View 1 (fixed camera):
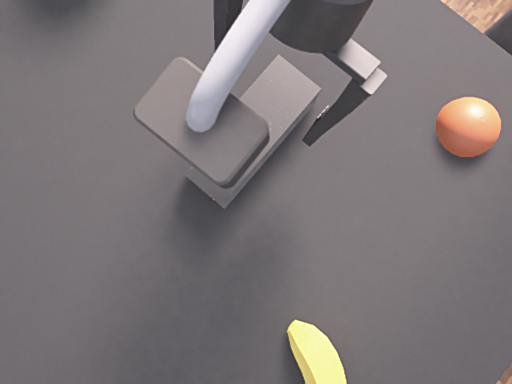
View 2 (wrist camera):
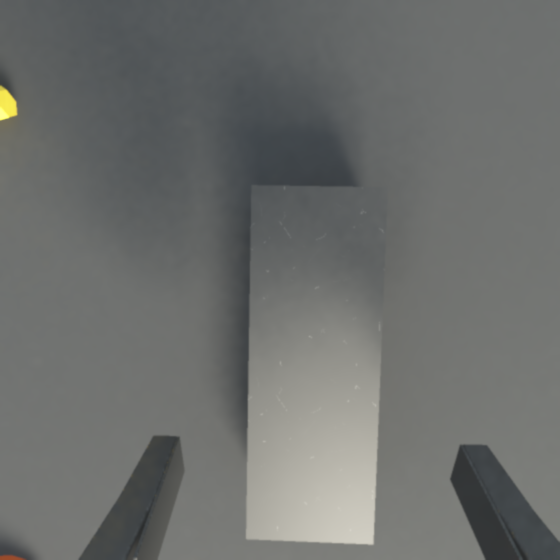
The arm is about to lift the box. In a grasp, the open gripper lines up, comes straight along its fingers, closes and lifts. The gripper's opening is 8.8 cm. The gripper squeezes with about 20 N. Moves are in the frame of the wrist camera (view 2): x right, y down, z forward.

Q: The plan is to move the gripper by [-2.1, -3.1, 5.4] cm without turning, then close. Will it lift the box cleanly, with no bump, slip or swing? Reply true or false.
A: false
